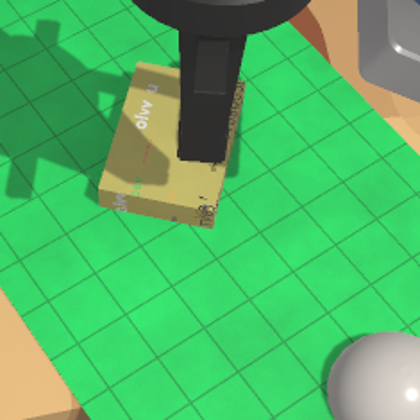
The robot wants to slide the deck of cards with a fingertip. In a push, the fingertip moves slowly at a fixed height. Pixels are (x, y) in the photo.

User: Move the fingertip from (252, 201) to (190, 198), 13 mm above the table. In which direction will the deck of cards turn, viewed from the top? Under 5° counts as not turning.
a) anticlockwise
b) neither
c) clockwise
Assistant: c
